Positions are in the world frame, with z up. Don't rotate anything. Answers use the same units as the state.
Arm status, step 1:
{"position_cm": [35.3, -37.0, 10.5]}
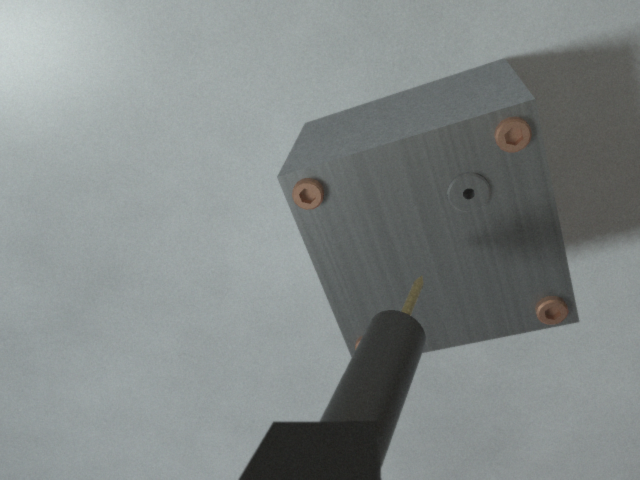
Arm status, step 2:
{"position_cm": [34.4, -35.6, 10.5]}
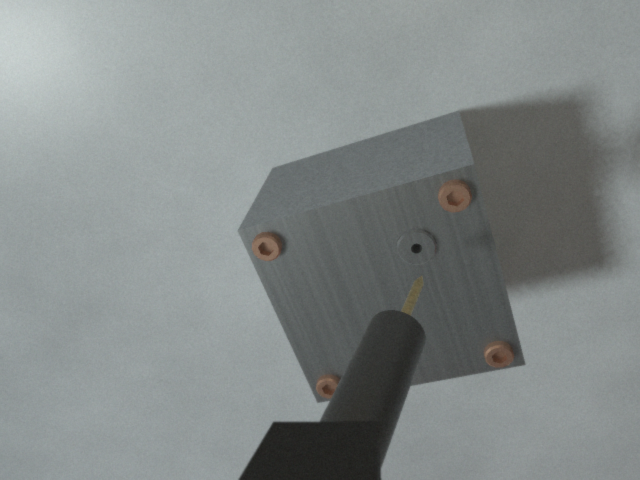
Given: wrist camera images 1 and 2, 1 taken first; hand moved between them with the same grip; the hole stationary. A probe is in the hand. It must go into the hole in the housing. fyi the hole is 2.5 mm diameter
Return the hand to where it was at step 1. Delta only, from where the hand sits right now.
[0.9, -1.4, 0.0]
